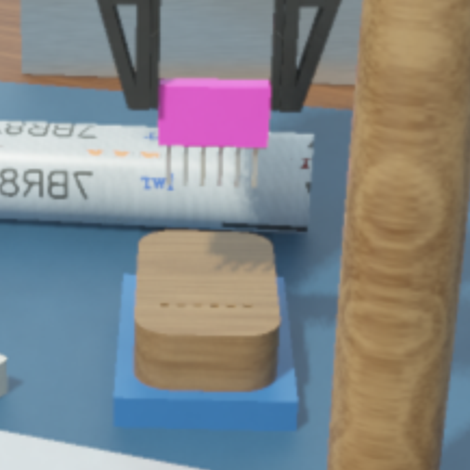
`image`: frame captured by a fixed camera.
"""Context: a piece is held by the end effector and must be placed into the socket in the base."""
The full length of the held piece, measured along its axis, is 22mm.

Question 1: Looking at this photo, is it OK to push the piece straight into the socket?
Yes. It's lined up and straight, so guide it straight in.
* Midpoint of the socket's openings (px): (206, 305)
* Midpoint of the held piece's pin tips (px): (210, 185)
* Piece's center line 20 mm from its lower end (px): (214, 90)
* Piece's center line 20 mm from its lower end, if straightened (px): (214, 90)
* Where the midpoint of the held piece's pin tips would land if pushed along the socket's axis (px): (206, 305)
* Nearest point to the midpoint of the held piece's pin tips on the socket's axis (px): (210, 185)
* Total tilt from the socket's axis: 1°
